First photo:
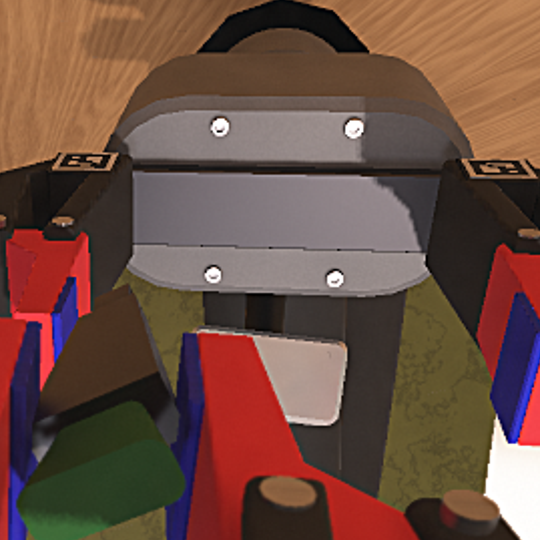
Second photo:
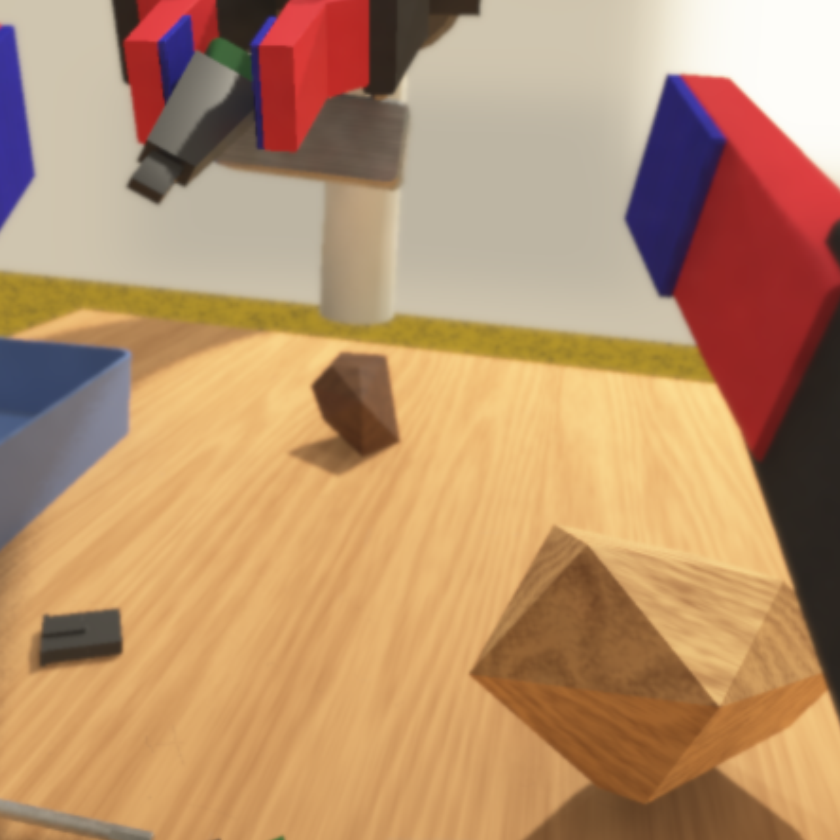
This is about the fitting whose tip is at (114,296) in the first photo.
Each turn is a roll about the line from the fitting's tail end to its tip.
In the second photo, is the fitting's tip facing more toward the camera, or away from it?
Toward
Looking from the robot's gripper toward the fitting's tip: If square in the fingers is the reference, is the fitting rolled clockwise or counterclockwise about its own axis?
Counterclockwise
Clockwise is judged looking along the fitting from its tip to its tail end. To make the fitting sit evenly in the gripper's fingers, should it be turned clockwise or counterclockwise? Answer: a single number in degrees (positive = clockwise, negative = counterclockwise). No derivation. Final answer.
-29
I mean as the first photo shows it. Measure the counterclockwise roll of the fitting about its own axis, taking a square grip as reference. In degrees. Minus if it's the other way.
+29
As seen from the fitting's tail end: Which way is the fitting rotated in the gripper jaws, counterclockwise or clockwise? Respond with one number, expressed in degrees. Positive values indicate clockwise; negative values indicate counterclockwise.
-29
